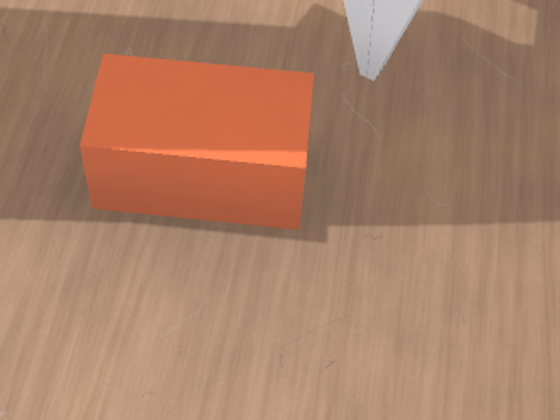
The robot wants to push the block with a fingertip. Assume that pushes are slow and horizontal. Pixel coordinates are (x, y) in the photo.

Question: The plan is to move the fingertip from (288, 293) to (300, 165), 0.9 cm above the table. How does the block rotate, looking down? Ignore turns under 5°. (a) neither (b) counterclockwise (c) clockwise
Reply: b
